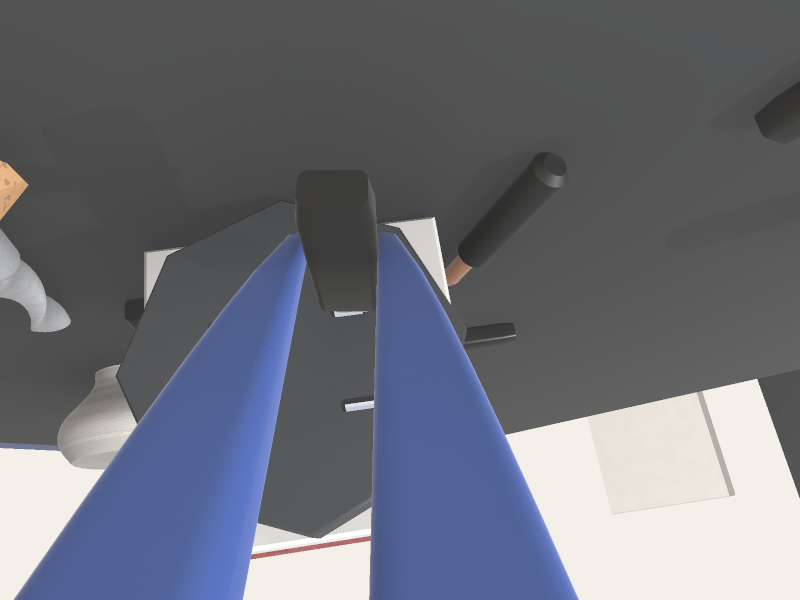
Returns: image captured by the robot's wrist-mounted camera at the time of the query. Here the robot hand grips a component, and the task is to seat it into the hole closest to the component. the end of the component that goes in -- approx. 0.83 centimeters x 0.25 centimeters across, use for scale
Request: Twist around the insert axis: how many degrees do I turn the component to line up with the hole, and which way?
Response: 8°, counterclockwise
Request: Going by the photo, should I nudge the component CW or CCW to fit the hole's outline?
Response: Nudge it 8° CCW.
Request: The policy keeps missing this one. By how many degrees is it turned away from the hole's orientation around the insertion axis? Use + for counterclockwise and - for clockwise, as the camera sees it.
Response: -8°
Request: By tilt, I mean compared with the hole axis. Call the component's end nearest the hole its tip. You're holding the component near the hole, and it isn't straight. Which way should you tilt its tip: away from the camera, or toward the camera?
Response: away
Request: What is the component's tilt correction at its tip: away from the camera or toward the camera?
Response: The tip needs 3° away from the camera.
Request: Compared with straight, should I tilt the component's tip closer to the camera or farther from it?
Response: Farther from the camera.
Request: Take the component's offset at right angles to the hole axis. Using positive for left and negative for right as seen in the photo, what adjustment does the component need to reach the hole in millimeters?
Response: +1 mm
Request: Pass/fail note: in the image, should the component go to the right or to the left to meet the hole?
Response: To the left
